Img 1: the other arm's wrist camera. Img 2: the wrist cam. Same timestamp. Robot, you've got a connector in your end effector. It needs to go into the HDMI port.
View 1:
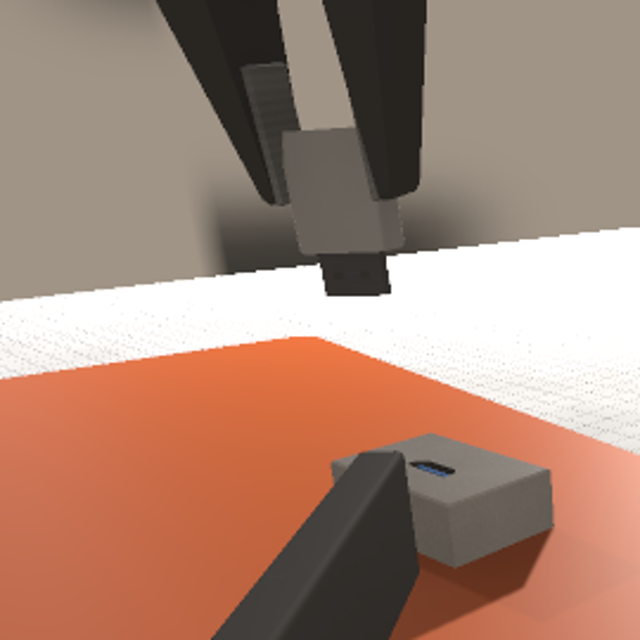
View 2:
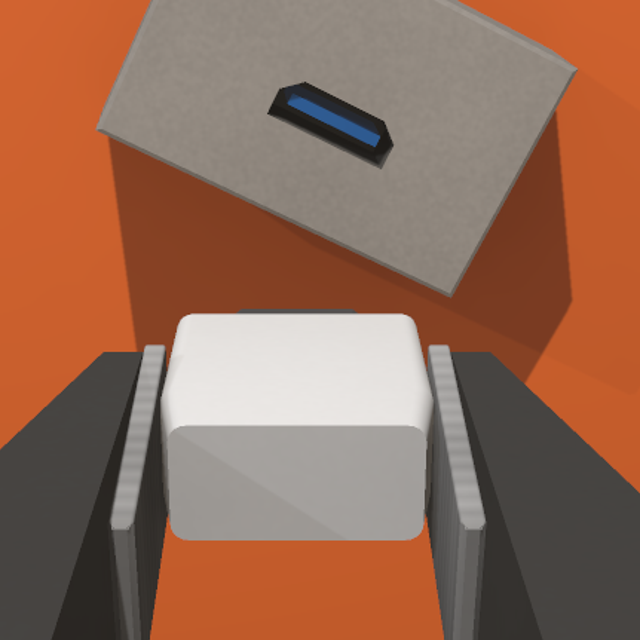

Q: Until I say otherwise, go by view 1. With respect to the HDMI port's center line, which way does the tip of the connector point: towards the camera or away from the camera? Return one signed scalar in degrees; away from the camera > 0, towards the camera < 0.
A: -2
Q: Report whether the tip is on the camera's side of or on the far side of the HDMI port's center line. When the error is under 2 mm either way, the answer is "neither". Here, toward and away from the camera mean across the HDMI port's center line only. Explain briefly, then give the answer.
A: View 1: tip at (361, 294), HDMI port at (433, 467)
View 2: tip at (296, 331), HDMI port at (334, 121)
Let g be the gap along the axis, d the offset away from view 1's camera, and s the offset to the right in view 1
s ≈ -10.8 mm
In view 1 it looks 37.7 mm out along the axis: 0.95 g + 0.32 d + 0.01 s = 37.7
In view 2 it looks 15.8 mm out along the axis: 0.21 g - 0.97 d - 0.15 s = 15.8
Solving: g = 41.7 mm, d = -5.6 mm
Answer: camera's side
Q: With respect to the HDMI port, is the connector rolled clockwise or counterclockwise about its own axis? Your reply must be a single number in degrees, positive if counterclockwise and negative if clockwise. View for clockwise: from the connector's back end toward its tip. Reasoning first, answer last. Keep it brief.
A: Across its tip, its midline runs from (332, 295) to (391, 294)
Matched to the HDMI port, that would run from (343, 293) to (380, 296)
So it's rolled about 26° counterclockwise
Answer: 26
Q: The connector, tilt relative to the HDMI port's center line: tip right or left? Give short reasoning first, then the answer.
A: Tip at (361, 294)
30 mm back along its center line: (334, 141)
If it were straight, that would be at (340, 141)
The difference has a component of 6.9 px left
At about 5.28 px/mm, that's 6.9 / 5.28 = 1.3 mm
Its back end leans asin(1.3 / 30) = 2° that way, so its tip points right
Answer: right
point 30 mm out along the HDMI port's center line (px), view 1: (419, 341)
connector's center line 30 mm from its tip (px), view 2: (296, 470)
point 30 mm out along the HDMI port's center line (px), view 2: (359, 185)
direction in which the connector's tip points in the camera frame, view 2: [0.00, -0.39, 0.92]
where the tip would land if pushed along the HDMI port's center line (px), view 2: (277, 212)
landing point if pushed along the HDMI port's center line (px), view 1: (386, 480)
